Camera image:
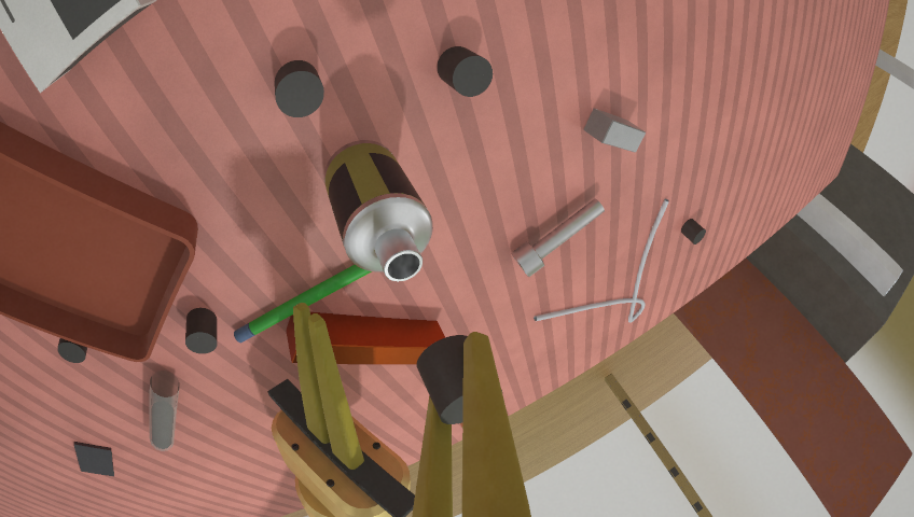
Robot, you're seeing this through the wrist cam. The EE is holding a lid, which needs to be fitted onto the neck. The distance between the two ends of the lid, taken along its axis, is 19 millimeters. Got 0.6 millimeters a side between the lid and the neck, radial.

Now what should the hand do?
It's lined up and straight, so push it straight on.

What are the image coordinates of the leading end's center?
(445,355)

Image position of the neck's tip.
(403,266)

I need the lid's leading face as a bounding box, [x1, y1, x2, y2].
[416, 334, 474, 373]

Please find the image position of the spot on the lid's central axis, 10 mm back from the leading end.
(458,380)

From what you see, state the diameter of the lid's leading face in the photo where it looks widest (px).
63

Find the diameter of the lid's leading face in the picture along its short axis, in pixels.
32

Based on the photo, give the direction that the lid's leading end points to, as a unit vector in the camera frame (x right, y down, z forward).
[-0.40, -0.63, 0.66]

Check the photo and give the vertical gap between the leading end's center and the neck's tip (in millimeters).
41.4

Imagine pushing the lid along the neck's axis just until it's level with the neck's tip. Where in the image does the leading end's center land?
(403,267)

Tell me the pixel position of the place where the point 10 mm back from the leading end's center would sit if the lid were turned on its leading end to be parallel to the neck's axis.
(458,380)

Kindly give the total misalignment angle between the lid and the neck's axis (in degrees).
0
